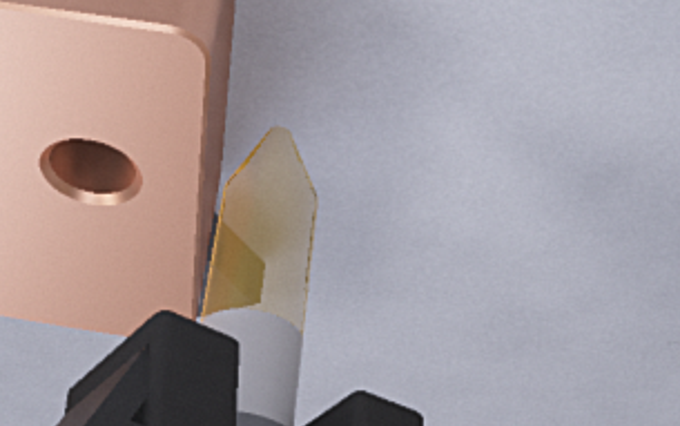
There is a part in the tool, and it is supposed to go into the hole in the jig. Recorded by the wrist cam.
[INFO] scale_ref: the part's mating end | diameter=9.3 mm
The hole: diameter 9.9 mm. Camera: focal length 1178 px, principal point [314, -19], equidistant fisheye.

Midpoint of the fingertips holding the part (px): [246, 404]
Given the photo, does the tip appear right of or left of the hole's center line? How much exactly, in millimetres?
Right, 19 mm
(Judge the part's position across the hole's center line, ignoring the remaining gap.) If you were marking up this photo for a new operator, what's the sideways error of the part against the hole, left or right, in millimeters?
Right, 19 mm
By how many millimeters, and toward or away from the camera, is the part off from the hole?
13 mm toward the camera.
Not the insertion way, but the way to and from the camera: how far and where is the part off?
13 mm too close to the camera
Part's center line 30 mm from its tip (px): [243, 391]
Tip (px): [279, 133]
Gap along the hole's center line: 0 mm
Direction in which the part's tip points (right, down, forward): [0.09, -0.66, 0.75]
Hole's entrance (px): [90, 173]
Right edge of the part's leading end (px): [290, 135]
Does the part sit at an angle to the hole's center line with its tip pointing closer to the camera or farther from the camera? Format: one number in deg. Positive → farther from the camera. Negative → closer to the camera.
0
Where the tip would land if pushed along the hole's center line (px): [279, 132]
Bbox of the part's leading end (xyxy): [268, 126, 290, 141]
